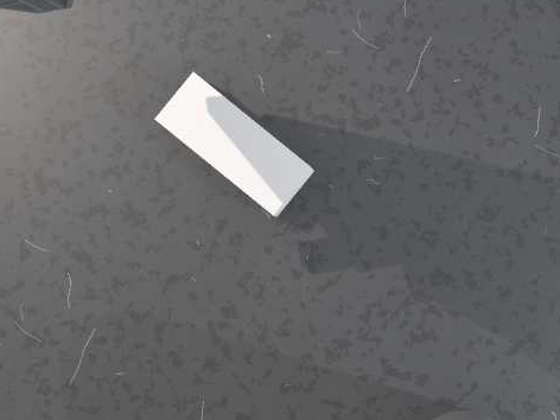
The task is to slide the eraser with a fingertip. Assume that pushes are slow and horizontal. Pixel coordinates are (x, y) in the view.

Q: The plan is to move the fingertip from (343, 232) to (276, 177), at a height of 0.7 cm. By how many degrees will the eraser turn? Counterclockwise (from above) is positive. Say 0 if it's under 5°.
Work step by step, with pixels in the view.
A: In the view, it goes mostly left.
The center of mass is at (235, 145).
The push's line passes through the center of mass.
Pushing left, through the center of mass, slides it with almost no turn.
Answer: 0
